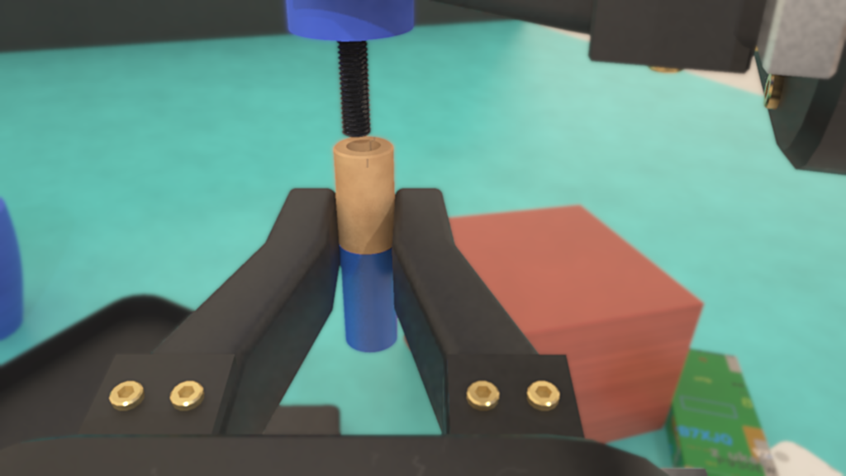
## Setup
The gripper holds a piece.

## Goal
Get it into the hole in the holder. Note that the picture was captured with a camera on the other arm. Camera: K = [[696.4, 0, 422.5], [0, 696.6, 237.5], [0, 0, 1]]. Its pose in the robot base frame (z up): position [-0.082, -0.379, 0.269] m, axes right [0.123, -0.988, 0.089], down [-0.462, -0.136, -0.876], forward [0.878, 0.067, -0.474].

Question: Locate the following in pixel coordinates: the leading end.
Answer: [356, 132]

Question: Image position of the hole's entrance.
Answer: [363, 145]

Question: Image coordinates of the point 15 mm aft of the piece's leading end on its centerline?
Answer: [352, 55]

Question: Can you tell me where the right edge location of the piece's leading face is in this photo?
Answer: [371, 132]

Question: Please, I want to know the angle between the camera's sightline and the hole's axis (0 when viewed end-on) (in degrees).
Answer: 69

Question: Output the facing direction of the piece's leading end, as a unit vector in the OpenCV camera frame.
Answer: [0.00, 0.88, 0.47]

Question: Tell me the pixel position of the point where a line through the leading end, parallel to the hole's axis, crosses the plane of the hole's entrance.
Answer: [357, 145]

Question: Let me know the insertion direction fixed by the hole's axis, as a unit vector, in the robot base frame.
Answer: [0.01, -0.09, -1.00]

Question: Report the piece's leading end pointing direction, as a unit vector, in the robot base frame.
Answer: [0.01, -0.09, -1.00]

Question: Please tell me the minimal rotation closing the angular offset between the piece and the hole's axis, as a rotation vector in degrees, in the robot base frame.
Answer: [0, 0, 0]

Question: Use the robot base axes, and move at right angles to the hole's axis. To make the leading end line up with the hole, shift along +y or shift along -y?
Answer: -y

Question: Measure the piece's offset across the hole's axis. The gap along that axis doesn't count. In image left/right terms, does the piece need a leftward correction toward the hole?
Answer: No

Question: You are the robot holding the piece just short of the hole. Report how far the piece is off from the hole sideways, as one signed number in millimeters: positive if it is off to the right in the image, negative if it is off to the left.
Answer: -1.2 mm
